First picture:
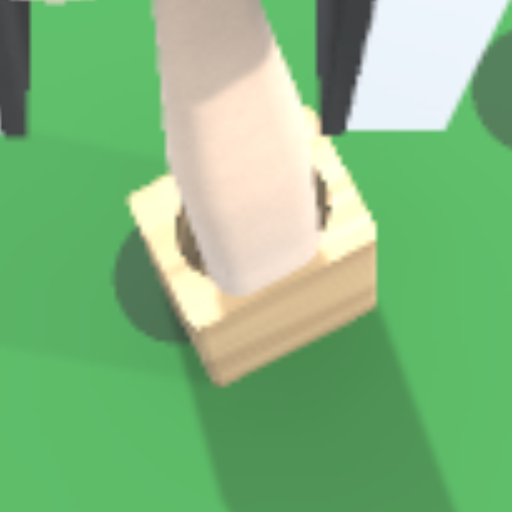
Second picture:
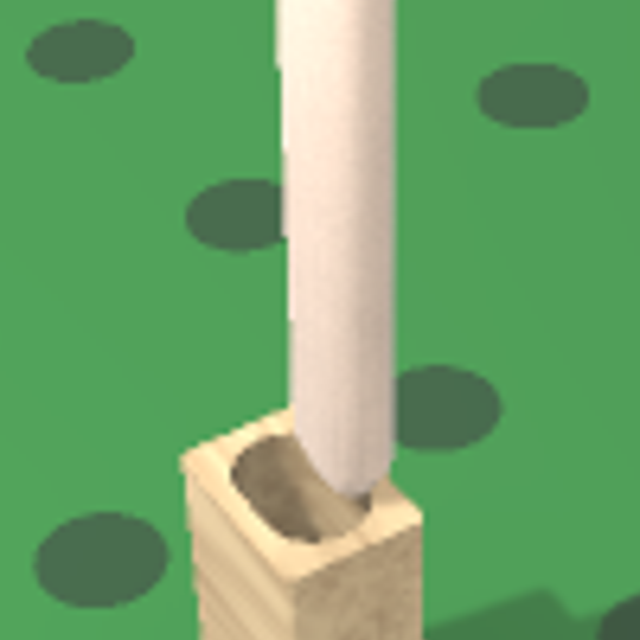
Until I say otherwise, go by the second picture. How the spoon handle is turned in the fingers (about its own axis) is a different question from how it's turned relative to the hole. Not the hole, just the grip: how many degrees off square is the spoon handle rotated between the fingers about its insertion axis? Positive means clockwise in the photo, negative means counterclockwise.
-27°

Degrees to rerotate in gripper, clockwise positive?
+27°

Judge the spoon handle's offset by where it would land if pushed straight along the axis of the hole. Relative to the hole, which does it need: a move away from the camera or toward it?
toward

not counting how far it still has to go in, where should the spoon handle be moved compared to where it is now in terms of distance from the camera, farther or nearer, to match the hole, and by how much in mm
nearer, 1.5 mm

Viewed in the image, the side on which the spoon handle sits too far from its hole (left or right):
Right
